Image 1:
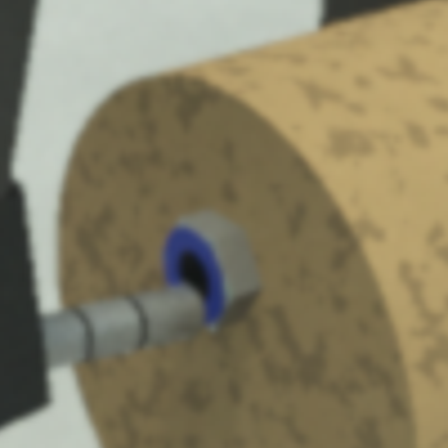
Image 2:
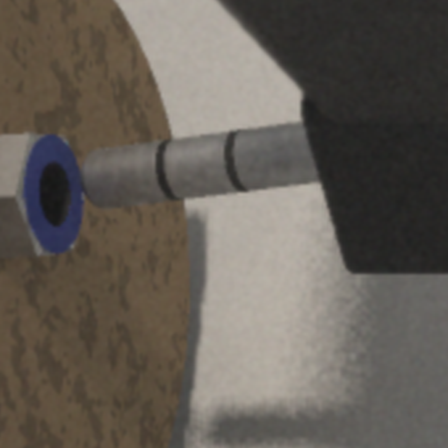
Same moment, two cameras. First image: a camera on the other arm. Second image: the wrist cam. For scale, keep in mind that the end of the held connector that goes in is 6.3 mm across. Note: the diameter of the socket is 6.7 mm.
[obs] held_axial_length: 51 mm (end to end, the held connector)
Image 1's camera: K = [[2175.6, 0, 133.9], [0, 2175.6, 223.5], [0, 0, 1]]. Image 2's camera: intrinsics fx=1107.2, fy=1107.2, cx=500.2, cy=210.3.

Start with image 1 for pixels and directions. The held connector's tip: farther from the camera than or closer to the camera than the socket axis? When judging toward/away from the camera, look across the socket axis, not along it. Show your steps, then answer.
Image 1: tip at (193, 310), socket at (193, 276)
Image 2: tip at (92, 180), socket at (55, 194)
Let g be the gap along the axis, d the offset away from image 1's camera, and s the offset downward in image 1
s ≈ 3.8 mm
In image 1 it looks 1.3 mm out along the axis: 0.84 g + 0.54 d = 1.3
In image 2 it looks -1.2 mm across the axis (down is positive): 1.0 d - 0.05 s = -1.2
Solving: g = 2.2 mm, d = -1.0 mm
=> Closer

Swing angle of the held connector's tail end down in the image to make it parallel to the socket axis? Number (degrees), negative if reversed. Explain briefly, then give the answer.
Tip at (193, 310)
10 mm back along its center line: (124, 325)
If it were straight, that would be at (123, 334)
The difference has a component of 8.5 px up in the image
At about 8.74 px/mm, that's 8.5 / 8.74 = 1.0 mm
Its tail end leans asin(1.0 / 10) = 6° that way, so its tip points down in the image
=> 6

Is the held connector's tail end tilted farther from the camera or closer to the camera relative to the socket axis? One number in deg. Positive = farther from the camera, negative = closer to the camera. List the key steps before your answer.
If it were straight, the held connector would be seen about 58° from end-on
It's seen about 54° from end-on
Its tail end leans 58 - 54 = 4° closer to the camera, so its tip points farther from the camera
=> -4
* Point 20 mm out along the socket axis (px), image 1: (52, 323)
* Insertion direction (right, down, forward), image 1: [0.82, -0.25, 0.52]
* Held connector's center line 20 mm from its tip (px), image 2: (270, 157)
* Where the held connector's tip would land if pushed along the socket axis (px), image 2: (72, 181)
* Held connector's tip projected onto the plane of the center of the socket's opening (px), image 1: (208, 305)

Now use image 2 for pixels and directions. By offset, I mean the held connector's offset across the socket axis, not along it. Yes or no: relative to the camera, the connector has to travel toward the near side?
Yes

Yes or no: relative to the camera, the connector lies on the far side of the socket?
Yes
